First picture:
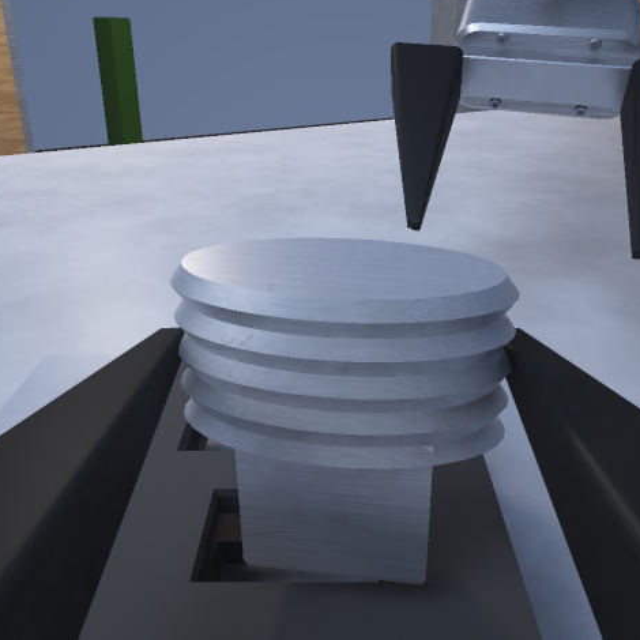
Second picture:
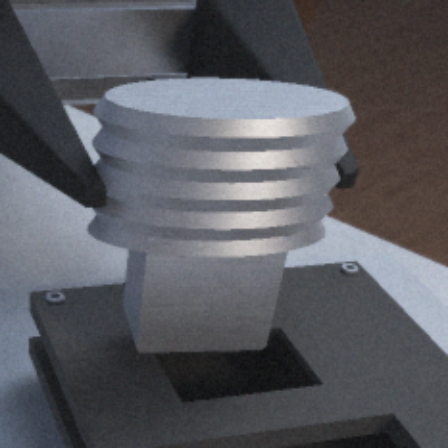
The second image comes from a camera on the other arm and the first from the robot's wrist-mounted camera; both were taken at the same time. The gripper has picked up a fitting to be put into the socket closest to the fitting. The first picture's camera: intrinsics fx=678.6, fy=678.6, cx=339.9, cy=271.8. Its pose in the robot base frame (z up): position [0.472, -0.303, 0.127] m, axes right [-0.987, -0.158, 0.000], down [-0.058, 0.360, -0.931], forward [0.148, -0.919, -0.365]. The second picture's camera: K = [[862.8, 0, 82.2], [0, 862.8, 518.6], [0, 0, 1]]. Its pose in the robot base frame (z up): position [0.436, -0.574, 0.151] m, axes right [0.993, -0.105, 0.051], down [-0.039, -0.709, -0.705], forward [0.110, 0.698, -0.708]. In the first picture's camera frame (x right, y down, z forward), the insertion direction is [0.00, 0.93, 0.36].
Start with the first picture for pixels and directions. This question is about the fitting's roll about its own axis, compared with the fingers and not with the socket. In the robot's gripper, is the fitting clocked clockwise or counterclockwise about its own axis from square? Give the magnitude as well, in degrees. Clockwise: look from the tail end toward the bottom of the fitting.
clockwise, 8°

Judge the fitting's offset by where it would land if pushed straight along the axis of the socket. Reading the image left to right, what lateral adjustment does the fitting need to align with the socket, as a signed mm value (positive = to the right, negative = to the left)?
-8.7 mm

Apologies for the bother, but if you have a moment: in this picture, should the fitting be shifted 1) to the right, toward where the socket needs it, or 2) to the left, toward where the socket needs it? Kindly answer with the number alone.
2

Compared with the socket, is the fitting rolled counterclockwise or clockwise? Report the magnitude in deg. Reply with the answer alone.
clockwise, 8°

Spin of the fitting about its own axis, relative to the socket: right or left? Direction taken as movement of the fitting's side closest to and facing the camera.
left

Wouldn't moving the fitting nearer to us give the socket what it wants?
No

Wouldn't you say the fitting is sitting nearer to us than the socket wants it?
Yes
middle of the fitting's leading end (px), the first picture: (341, 534)
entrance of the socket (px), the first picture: (295, 531)
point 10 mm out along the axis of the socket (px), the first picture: (293, 489)
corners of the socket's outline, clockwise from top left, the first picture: (217, 492), (379, 492), (386, 577), (196, 577)
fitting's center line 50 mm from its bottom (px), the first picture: (340, 281)
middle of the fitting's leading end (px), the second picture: (192, 329)
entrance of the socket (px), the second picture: (233, 363)
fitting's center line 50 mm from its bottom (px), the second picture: (226, 112)
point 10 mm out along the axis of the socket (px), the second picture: (241, 327)
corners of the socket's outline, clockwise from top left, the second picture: (152, 344), (278, 329), (318, 382), (184, 399)
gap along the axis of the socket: 5.9 mm
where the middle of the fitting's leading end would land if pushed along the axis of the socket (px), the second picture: (188, 350)
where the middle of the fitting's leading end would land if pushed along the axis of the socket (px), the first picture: (341, 559)
